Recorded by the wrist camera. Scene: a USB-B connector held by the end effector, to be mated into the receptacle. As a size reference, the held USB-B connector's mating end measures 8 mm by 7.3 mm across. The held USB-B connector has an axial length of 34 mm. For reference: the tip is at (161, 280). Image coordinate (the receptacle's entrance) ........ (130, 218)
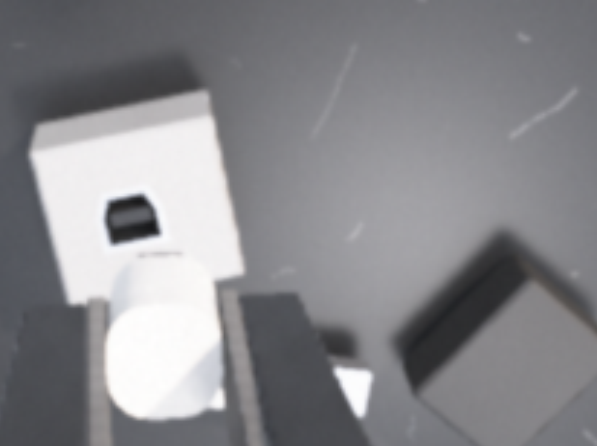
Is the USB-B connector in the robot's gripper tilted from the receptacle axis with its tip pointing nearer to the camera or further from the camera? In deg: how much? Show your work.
If it were straight, the USB-B connector would be seen about 23° from end-on
It's seen about 14° from end-on
Its tail end leans 23 - 14 = 9° nearer to the camera, so its tip points further from the camera
=> Further, 9 deg

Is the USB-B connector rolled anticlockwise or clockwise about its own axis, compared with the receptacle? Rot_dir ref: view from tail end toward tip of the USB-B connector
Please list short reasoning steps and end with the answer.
Across its tip, its midline runs from (129, 281) to (193, 278)
Matched to the receptacle, that would run from (130, 286) to (192, 273)
So it's rolled about 10° clockwise
=> Clockwise

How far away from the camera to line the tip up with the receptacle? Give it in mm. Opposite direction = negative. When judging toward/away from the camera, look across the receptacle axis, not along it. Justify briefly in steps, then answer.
Tip at (161, 280), receptacle at (130, 218)
Gap along the axis ≈ 40.2 mm
Pushed straight in, it lands at (159, 177)
Its miss has a component of 41.9 px nearer to the camera
Scale that way ≈ 6.08 px/mm
Offset = 41.9 / 6.08 = 6.9 mm
=> +6.9

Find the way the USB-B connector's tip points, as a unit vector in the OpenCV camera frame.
[-0.03, -0.15, 0.99]

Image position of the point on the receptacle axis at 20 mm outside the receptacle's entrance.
(128, 268)

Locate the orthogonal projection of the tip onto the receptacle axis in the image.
(126, 329)
